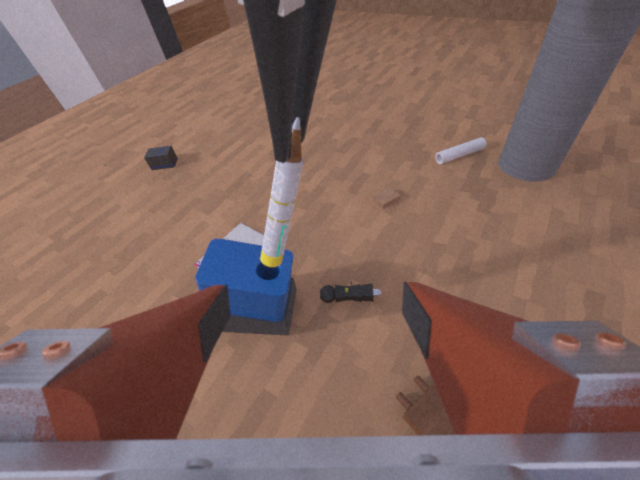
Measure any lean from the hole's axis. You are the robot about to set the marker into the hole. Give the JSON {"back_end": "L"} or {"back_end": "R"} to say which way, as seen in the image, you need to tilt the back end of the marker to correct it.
{"back_end": "L"}

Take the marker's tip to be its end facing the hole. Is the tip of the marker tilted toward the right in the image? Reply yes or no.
no

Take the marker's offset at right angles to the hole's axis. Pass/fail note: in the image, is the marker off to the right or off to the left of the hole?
Off to the right

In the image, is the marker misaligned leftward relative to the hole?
No

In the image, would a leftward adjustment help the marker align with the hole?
Yes

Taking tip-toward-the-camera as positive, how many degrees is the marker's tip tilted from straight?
12.1 degrees

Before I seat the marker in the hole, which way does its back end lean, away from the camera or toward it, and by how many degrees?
Away from the camera, by 12.1 degrees.
